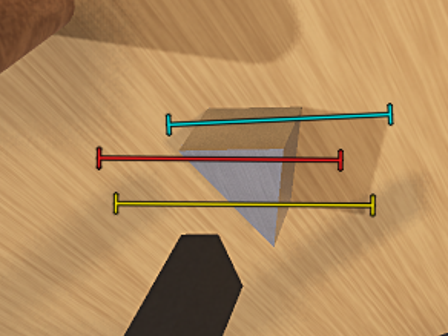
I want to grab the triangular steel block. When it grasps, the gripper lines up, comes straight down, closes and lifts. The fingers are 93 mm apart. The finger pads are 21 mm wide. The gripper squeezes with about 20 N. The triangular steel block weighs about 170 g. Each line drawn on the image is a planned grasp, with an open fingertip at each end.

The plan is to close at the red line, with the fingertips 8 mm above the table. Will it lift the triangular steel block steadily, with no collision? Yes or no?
Yes
